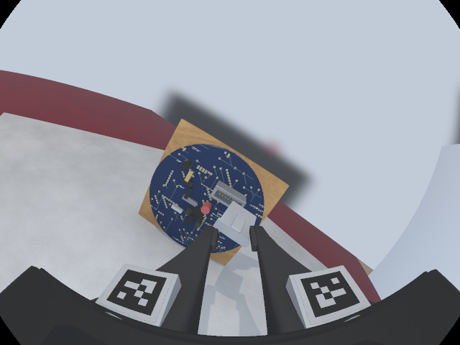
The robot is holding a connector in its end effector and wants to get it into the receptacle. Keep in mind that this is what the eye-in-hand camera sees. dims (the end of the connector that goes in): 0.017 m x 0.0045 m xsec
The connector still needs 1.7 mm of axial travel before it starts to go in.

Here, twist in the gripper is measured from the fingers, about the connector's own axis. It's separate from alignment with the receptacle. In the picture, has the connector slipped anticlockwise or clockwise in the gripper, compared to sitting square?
clockwise

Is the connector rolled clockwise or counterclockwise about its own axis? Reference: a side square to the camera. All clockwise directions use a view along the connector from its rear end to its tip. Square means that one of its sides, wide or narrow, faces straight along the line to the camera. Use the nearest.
clockwise

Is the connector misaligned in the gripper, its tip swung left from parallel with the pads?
no

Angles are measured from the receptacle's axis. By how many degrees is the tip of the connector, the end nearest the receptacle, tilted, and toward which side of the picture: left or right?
11° to the right

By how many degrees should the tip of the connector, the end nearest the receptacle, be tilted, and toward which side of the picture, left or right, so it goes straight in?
11° to the left

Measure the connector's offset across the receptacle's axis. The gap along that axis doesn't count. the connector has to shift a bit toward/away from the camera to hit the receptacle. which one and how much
toward, 5.6 mm

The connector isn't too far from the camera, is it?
Yes, it is.

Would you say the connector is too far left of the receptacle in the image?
No

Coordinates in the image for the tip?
[242, 211]

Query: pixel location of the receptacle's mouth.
[228, 199]

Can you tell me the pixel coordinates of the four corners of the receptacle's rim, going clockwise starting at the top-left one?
[217, 189], [242, 204], [238, 210], [213, 195]

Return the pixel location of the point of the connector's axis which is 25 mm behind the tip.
[232, 232]

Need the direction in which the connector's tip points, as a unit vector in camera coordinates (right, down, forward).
[0.26, -0.19, 0.95]

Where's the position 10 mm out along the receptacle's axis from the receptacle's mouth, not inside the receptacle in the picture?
[226, 206]

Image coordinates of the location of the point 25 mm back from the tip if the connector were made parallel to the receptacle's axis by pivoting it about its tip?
[242, 234]

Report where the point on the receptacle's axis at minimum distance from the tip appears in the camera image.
[227, 201]

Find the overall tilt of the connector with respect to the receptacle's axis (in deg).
11°
